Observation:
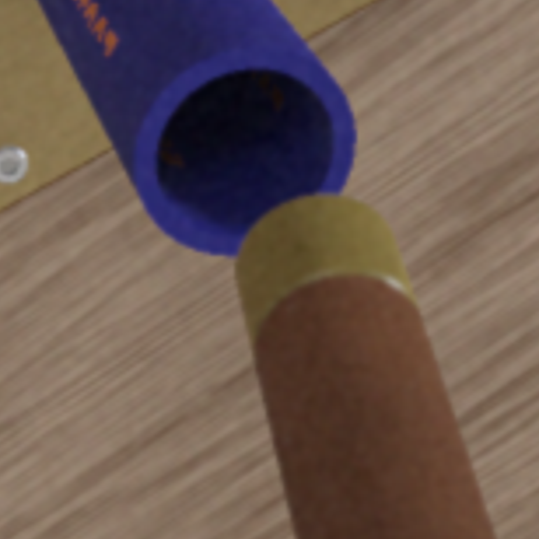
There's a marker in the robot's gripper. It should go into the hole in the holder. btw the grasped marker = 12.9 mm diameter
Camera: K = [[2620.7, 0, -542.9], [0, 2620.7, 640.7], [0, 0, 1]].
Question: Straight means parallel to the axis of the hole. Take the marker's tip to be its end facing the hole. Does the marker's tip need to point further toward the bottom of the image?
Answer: Yes
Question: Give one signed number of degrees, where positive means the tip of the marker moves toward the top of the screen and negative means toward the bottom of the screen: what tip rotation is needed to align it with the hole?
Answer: -8
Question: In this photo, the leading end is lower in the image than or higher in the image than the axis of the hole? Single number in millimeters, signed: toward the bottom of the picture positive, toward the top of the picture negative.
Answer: -0.3
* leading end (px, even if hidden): [313, 258]
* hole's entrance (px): [244, 153]
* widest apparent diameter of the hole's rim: 185 px
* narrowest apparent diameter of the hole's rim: 160 px
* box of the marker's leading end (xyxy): [245, 200, 382, 315]
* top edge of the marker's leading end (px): [325, 199]
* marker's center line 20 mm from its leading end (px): [350, 385]
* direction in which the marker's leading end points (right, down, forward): [0.12, -0.60, 0.79]
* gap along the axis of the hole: 27.3 mm
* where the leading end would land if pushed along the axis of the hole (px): [243, 151]
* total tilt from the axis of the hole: 9°
